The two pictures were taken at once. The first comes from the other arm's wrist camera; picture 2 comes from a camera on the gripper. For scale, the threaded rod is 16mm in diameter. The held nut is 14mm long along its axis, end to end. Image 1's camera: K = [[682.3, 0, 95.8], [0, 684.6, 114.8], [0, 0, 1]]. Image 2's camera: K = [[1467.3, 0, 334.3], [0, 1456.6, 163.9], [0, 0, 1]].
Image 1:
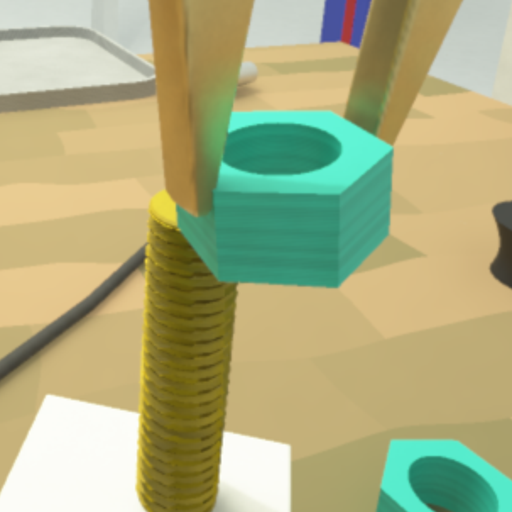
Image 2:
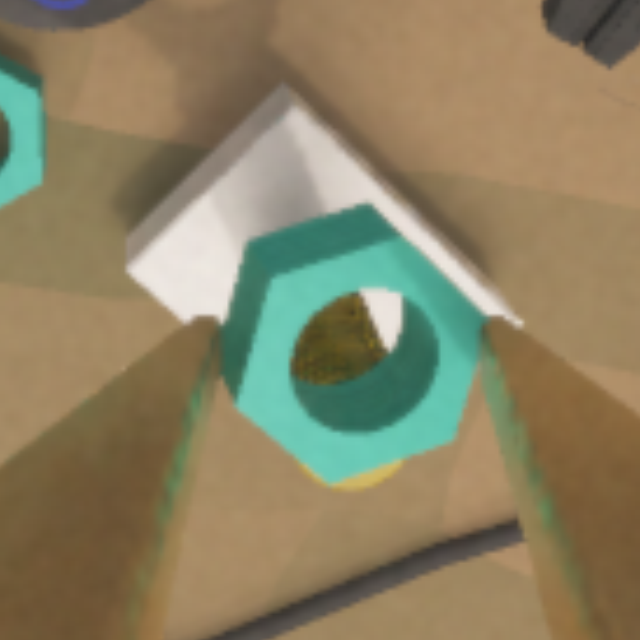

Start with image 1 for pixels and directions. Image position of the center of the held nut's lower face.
(279, 232)

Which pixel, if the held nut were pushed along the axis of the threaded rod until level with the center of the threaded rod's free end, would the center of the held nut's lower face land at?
(277, 243)

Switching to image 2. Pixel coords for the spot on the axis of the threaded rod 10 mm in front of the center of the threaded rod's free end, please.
(364, 469)

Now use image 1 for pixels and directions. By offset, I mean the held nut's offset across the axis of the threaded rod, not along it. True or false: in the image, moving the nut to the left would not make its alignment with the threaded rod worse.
True

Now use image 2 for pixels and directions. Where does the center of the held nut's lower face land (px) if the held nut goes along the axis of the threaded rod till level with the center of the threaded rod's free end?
(331, 312)

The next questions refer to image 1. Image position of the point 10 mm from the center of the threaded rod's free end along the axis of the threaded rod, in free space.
(200, 147)

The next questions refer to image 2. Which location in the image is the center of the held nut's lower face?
(333, 318)

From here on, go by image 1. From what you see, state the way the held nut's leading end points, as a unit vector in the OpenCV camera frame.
[0.12, 0.92, 0.37]

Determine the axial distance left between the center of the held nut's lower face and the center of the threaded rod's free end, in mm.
1.9 mm

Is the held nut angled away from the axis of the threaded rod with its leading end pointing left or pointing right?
Right

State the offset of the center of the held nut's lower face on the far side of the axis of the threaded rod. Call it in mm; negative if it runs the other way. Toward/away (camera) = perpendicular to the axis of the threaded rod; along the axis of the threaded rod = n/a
-9.5

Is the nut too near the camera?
Yes

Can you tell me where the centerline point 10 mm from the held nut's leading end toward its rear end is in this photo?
(277, 170)

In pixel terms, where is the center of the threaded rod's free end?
(196, 204)

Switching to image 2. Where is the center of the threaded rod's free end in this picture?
(352, 433)

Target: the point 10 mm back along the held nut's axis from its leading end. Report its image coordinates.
(356, 350)

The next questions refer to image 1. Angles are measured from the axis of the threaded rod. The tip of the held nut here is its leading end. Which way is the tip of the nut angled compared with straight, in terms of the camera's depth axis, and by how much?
Away from the camera, 4°

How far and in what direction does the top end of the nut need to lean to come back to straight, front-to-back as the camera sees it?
4° away from the camera

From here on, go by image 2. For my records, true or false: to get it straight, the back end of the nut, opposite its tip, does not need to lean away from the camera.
True

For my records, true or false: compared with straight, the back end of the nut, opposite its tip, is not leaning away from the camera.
False

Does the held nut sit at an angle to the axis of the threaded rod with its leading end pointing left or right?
Left
